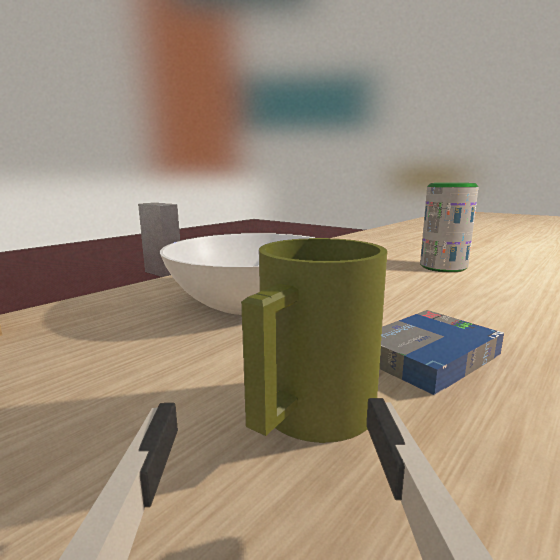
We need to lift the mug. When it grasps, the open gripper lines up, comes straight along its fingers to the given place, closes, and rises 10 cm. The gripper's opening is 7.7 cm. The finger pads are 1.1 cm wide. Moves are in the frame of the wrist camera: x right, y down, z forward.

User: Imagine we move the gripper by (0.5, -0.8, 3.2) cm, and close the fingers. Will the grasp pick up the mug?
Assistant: Yes.
